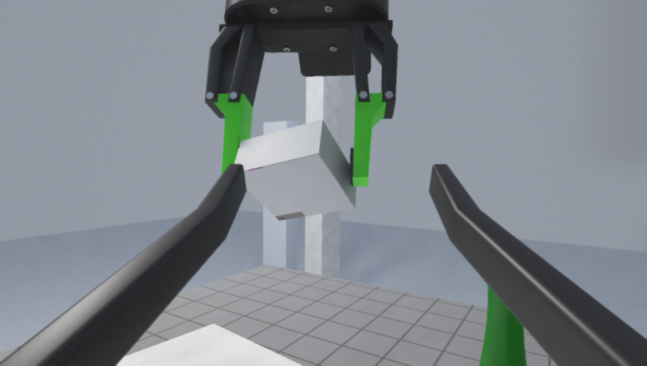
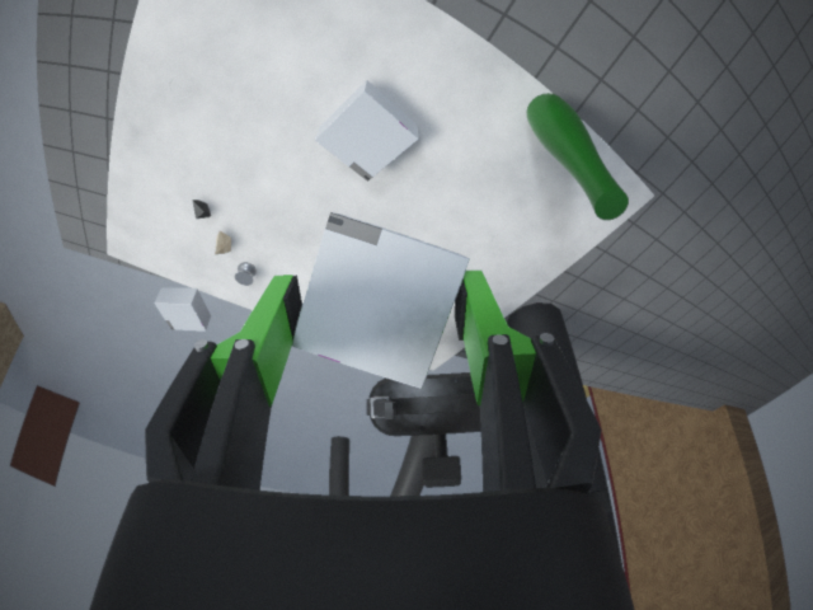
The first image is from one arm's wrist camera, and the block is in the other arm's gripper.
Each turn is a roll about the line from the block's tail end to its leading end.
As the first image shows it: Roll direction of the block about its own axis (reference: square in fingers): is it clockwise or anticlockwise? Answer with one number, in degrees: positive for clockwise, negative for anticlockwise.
-20
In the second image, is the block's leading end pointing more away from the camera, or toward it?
Away
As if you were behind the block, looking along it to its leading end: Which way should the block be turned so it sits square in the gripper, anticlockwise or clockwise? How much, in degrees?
Anticlockwise, 20 degrees
